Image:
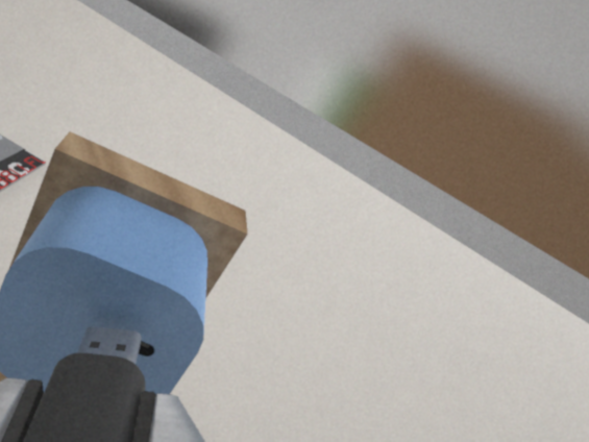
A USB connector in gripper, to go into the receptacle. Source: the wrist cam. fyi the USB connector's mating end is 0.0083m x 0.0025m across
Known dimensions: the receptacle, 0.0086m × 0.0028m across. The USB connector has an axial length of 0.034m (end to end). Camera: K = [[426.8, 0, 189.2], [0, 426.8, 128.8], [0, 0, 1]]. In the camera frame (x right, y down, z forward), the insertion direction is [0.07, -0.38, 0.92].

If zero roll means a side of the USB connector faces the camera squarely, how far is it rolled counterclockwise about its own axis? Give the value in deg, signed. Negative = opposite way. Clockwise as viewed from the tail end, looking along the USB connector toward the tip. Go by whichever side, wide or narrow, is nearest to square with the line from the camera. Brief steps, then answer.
Across its tip, its midline runs from (86, 330) to (141, 336)
Square to the camera, that would run from (86, 326) to (140, 341)
So it's rolled about 13° counterclockwise
Answer: 13

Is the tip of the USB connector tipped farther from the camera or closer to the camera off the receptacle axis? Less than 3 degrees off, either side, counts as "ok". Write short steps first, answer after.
If it were straight, the USB connector would be seen about 49° from end-on
It's seen about 48° from end-on
Its tail end leans 49 - 48 = 1° closer to the camera, so its tip points farther from the camera
Answer: ok

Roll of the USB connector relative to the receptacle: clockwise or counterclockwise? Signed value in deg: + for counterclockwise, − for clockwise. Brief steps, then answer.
Across its tip, its midline runs from (86, 330) to (141, 336)
Matched to the receptacle, that would run from (87, 323) to (139, 344)
So it's rolled about 22° counterclockwise
Answer: 22

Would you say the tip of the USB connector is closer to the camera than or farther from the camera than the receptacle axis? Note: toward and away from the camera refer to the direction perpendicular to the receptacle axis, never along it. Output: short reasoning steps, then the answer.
Tip at (113, 333), receptacle at (128, 343)
Gap along the axis ≈ 1.8 mm
Pushed straight in, it lands at (116, 324)
Its miss has a component of 15.5 px closer to the camera
Scale that way ≈ 4.81 px/mm
Offset = 15.5 / 4.81 = 3.2 mm
Answer: Closer
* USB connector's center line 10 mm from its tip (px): (94, 398)
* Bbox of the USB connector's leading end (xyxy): [86, 325, 141, 342]
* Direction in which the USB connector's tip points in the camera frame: [0.07, -0.35, 0.93]
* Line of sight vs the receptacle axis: 50 degrees
